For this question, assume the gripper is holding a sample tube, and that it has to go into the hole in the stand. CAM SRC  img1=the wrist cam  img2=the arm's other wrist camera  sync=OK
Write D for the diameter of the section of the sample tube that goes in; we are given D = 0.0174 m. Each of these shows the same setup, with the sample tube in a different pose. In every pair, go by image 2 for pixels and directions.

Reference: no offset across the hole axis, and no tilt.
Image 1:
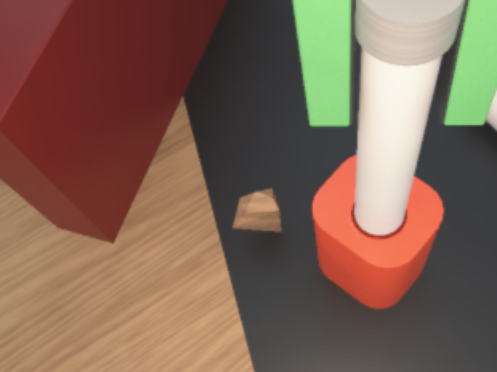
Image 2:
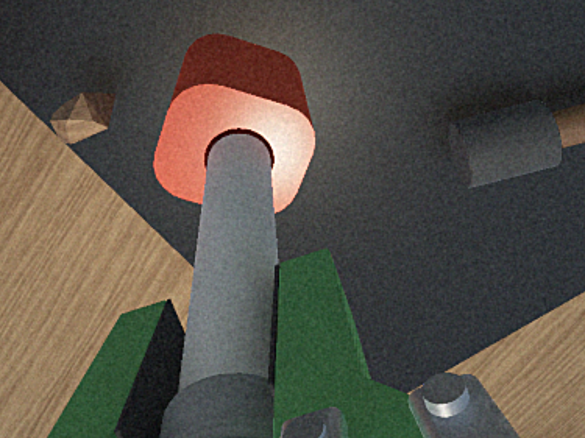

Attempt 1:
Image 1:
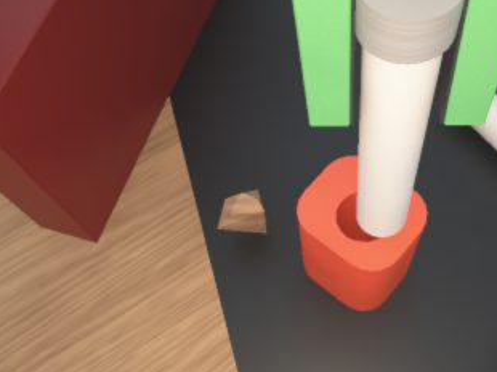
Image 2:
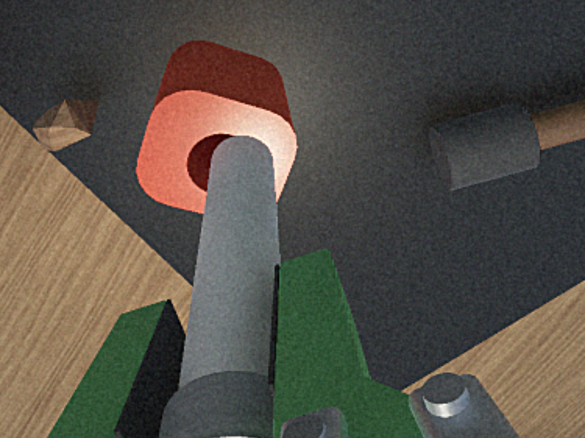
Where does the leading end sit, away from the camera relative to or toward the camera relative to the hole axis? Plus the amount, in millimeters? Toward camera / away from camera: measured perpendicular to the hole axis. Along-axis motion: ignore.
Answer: toward, 1.8 mm
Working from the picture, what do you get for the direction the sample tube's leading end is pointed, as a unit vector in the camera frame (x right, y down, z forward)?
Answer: [-0.08, -0.40, 0.91]

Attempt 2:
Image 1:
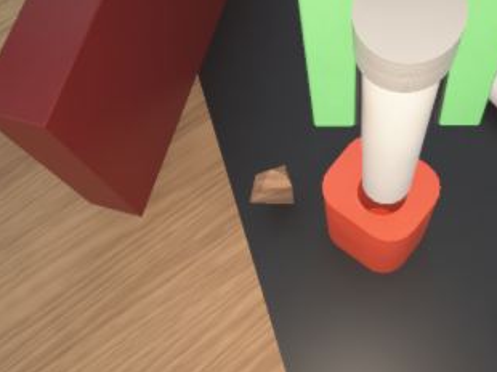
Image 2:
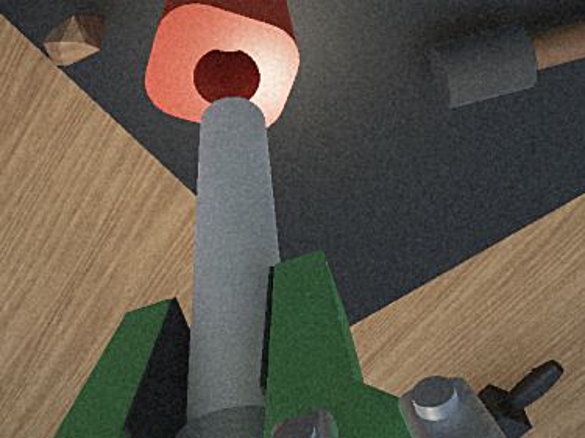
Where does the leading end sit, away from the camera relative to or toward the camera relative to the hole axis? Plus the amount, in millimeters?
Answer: away, 3.7 mm
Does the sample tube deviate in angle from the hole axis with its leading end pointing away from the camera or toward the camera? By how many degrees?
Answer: toward, 6°
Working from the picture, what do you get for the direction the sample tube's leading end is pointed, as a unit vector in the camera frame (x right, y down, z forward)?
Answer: [-0.12, -0.58, 0.81]

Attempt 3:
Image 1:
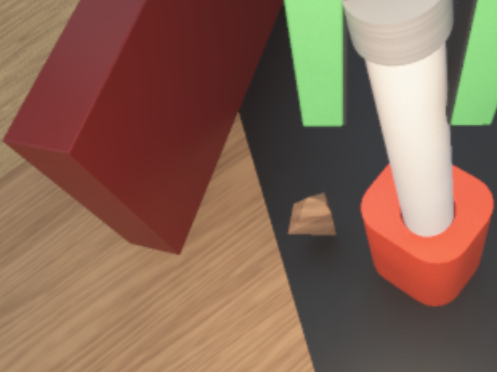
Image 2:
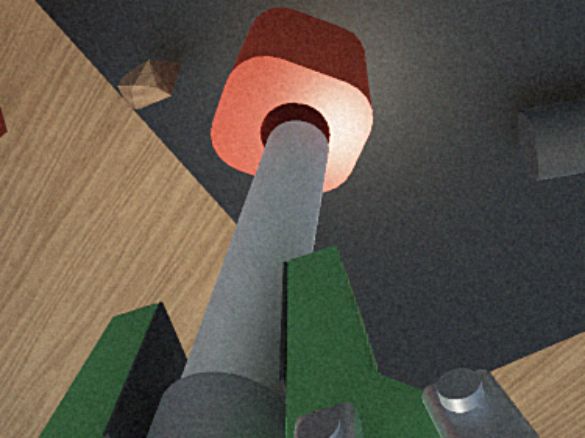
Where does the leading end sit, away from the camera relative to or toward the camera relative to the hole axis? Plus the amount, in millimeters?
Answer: away, 2.7 mm
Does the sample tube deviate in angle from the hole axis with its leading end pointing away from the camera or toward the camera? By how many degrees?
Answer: toward, 1°
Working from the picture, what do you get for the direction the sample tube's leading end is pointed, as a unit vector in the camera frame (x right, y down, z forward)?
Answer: [0.11, -0.45, 0.89]

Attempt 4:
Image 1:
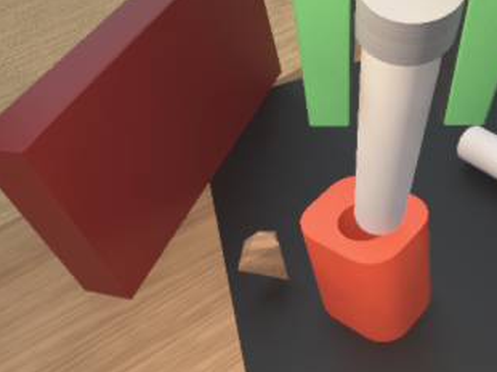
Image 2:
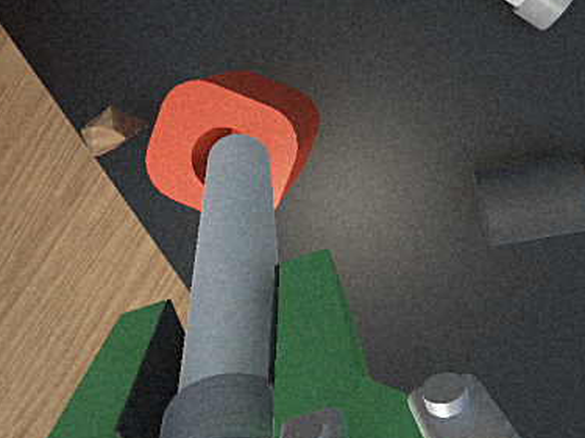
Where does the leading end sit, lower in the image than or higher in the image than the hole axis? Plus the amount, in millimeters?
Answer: higher, 1.1 mm
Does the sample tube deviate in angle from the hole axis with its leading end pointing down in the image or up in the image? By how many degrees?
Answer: up, 16°
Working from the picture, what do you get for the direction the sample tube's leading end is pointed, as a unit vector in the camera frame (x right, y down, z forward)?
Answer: [-0.09, -0.41, 0.91]

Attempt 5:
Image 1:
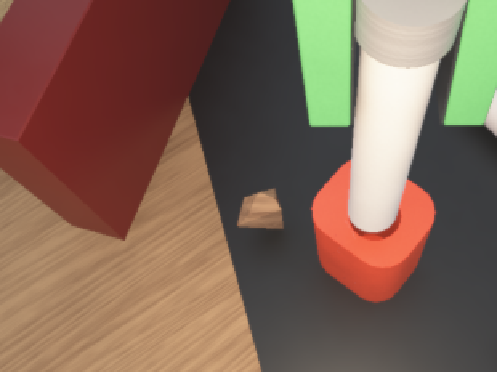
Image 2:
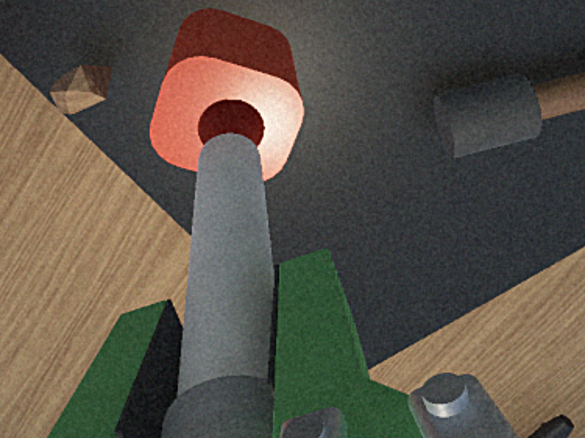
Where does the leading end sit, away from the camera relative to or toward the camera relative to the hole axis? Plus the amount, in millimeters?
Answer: away, 3.7 mm
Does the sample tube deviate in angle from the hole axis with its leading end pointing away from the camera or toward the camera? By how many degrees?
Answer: away, 2°
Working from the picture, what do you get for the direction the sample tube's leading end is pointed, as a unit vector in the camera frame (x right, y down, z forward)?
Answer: [-0.12, -0.41, 0.90]
